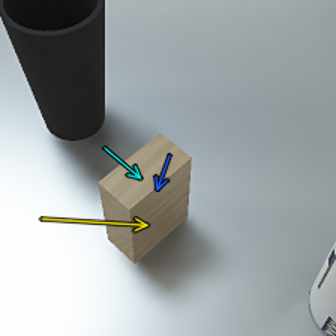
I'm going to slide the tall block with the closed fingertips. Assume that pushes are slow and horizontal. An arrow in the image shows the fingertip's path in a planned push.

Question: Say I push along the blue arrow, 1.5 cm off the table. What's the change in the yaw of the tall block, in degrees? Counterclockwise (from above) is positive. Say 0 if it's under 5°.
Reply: 0

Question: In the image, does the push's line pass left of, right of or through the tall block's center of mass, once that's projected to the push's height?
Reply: Through it

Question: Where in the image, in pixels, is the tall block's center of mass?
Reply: (147, 201)

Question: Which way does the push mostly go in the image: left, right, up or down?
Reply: down

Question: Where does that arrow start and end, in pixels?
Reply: From (169, 155) to (157, 189)
